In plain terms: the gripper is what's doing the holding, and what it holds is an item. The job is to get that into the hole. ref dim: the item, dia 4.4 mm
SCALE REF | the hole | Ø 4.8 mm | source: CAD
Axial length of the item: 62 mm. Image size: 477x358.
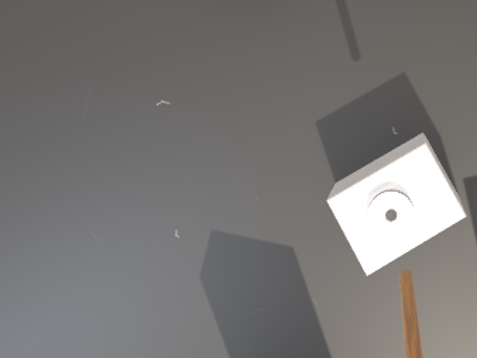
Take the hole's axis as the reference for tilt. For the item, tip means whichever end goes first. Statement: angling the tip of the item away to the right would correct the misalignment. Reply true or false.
true
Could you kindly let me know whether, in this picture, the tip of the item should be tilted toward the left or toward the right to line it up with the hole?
The tip should be tilted toward the right.
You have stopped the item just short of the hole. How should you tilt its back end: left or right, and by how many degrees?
Left, 3°
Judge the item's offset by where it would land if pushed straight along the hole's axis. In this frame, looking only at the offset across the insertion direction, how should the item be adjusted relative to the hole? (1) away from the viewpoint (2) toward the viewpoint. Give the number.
2
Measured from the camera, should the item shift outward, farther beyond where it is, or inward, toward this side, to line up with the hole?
Inward
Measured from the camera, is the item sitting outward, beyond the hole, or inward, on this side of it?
Outward
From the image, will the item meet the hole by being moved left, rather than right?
Yes
